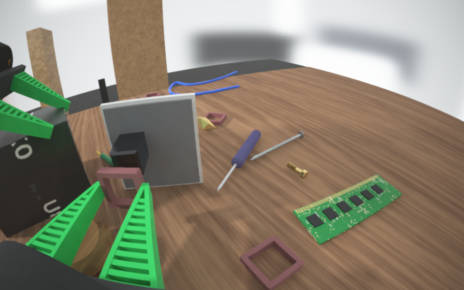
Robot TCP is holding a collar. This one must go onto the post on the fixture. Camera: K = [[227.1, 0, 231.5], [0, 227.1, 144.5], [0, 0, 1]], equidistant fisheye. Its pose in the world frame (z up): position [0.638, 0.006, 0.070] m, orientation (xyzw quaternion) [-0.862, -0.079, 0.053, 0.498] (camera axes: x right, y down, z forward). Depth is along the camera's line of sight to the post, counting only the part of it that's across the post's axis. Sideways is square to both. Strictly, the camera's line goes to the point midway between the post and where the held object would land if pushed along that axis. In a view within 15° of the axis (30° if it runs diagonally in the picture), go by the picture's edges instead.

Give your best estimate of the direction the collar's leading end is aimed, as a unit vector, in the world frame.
[-0.20, 0.98, -0.01]
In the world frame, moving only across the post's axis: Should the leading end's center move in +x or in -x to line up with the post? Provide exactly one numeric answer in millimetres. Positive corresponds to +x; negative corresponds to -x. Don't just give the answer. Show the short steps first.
Move right ≈ -3.7 mm, along [0.80, 0.30, -0.52]
Move away from the camera ≈ -3.0 mm, along [-0.49, -0.18, -0.85]
x: -3.7 × 0.8 + -3.0 × -0.49 = -1.5 mm
Answer: -1.5
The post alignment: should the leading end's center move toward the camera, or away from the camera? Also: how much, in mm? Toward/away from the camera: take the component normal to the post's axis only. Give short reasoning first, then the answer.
Leading end at (125, 185), post at (126, 165)
Gap along the axis ≈ 14.4 mm
Pushed straight on, it lands at (130, 171)
Its miss has a component of 3.9 px away from the camera
Scale that way ≈ 1.28 px/mm
Offset = 3.9 / 1.28 = 3.0 mm
Answer: toward, 3.0 mm
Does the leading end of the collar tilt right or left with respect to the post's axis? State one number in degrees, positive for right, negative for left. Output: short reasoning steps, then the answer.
Leading end at (125, 185)
10 mm back along its center line: (119, 197)
If it were straight, that would be at (121, 197)
The difference has a component of 2.5 px left
At about 1.83 px/mm, that's 2.5 / 1.83 = 1.4 mm
Its back end leans asin(1.4 / 10) = 8° that way, so its leading end points right
Answer: 8
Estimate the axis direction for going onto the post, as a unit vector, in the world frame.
[-0.35, 0.94, 0.00]
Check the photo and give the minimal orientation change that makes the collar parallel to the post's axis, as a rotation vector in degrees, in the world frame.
[1, 0, 9]
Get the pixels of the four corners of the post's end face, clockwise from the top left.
(111, 155), (134, 153), (140, 174), (118, 176)
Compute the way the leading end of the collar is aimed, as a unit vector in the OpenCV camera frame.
[-0.01, -0.49, 0.87]
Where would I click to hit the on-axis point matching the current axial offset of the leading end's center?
(120, 179)
